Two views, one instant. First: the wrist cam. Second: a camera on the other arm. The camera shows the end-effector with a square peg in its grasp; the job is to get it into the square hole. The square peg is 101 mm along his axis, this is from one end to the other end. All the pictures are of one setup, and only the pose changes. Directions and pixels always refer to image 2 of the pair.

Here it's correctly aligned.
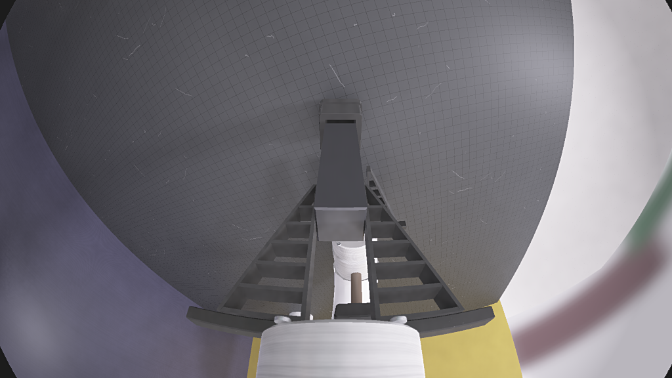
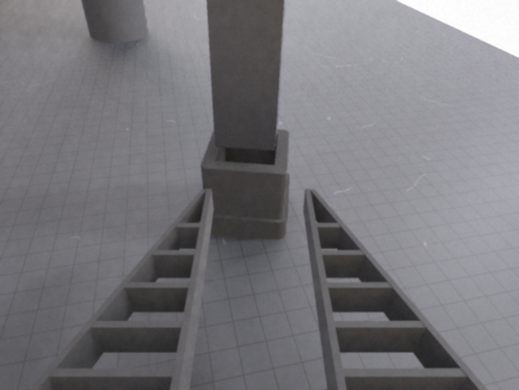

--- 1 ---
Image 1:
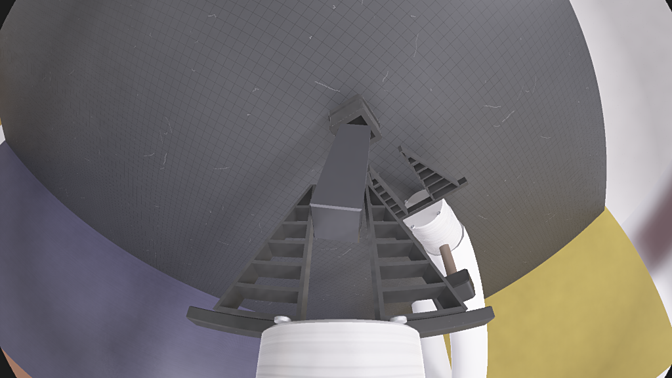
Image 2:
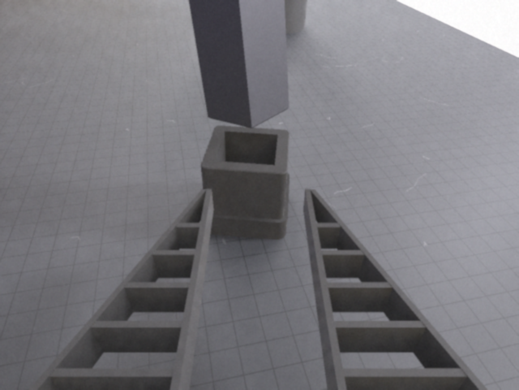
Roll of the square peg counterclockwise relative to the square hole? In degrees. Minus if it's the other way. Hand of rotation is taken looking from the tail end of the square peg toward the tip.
-34
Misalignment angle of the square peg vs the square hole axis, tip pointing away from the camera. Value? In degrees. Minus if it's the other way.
-7
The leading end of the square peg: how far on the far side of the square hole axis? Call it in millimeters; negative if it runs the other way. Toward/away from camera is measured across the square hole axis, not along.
3.4
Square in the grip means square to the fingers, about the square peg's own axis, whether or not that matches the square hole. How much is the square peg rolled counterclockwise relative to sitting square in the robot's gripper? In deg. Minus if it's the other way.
0
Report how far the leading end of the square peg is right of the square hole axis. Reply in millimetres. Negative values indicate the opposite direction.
0.2

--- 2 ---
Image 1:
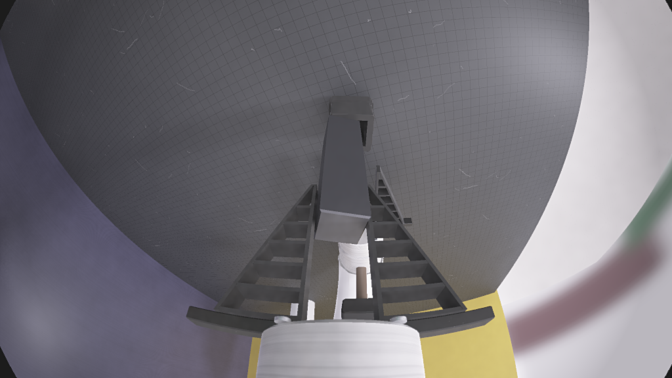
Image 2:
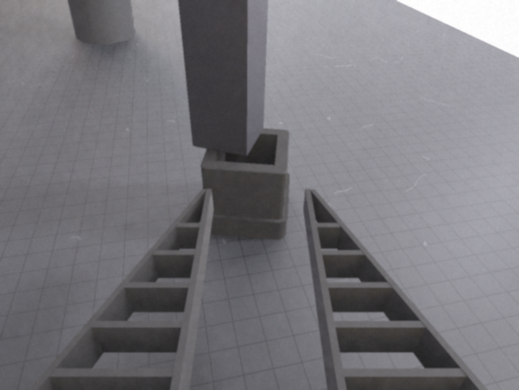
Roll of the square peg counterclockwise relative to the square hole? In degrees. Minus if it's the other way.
-12
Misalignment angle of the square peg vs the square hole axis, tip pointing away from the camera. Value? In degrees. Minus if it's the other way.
0
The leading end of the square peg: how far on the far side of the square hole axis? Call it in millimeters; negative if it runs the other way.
5.1
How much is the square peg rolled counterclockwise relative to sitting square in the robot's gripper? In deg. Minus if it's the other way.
-12
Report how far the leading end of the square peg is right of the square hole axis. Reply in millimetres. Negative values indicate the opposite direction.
-8.4

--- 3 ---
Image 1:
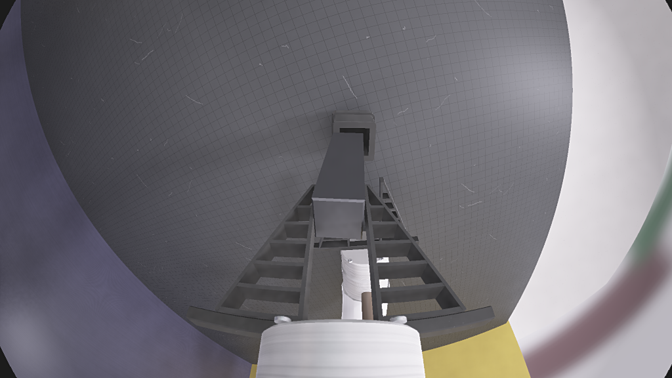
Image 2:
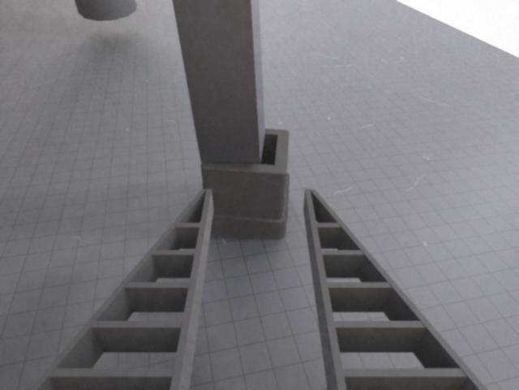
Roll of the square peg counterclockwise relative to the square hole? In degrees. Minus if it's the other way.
0
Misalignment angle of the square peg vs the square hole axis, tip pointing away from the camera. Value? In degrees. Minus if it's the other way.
0
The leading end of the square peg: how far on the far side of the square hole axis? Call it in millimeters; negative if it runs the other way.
-2.7
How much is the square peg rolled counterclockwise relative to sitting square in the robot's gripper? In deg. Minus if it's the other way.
0
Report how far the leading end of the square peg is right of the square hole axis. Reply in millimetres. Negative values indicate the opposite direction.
-5.9

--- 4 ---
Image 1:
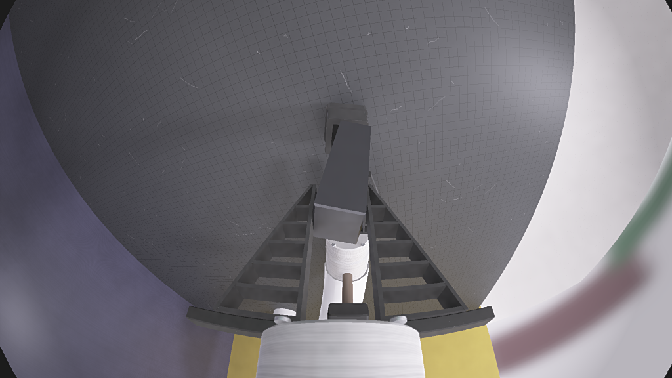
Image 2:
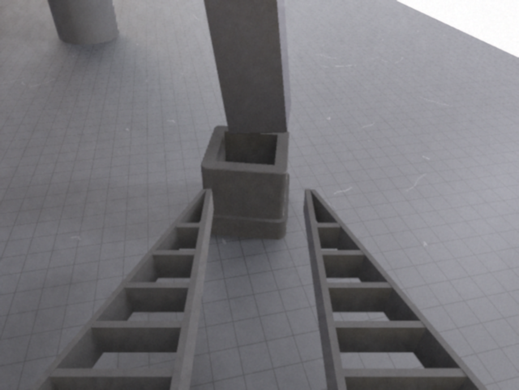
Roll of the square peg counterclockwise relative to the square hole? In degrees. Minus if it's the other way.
-3
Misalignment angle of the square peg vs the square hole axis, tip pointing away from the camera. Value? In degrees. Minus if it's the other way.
0
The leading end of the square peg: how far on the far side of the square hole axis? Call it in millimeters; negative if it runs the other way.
7.2
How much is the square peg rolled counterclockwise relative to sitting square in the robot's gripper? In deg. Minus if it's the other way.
-8
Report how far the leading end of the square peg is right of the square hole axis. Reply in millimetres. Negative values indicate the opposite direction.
5.8
